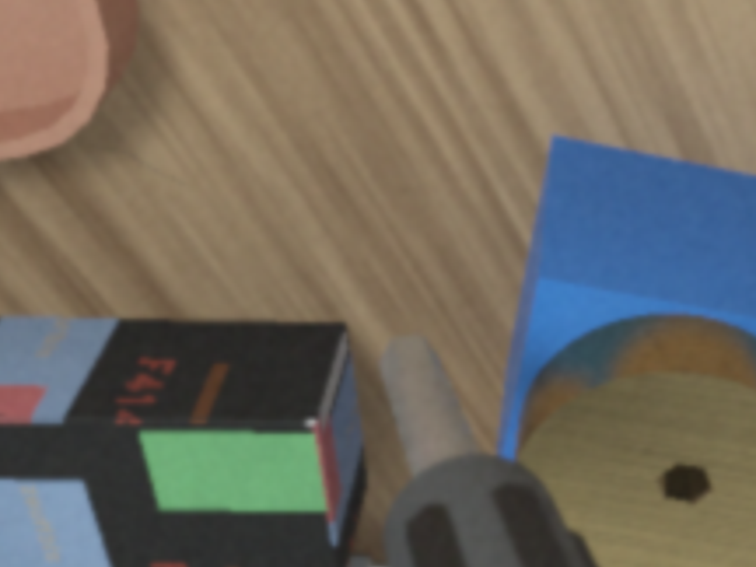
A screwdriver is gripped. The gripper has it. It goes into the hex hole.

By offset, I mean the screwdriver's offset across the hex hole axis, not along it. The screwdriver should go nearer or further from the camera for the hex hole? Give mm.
Further, 24 mm.
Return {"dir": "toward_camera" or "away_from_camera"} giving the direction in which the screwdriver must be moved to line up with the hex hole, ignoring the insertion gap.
{"dir": "away_from_camera"}
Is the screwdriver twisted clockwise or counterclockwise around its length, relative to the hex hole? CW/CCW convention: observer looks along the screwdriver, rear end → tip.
Counterclockwise
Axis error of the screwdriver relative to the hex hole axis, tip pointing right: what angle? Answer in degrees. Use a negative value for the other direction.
-15
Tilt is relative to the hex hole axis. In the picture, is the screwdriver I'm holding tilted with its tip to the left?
Yes
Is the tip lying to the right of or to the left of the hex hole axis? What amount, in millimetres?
Left, 34 mm
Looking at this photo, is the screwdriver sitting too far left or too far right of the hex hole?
It's sitting too far left.
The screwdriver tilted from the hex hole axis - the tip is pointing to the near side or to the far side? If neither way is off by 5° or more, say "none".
Far side
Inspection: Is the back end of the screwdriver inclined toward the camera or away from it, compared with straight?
The back end is inclined 15° toward the camera.
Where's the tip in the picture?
(408, 358)
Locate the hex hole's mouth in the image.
(684, 484)
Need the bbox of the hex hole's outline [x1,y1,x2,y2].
[659, 465, 709, 503]
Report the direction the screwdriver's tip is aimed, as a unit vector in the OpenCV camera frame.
[-0.27, -0.41, 0.87]
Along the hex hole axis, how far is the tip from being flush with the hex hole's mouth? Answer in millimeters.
10 mm
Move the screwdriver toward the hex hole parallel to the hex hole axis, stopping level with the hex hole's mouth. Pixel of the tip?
(418, 310)
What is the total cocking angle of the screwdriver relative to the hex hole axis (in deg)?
21°
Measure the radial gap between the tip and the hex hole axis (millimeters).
42 mm
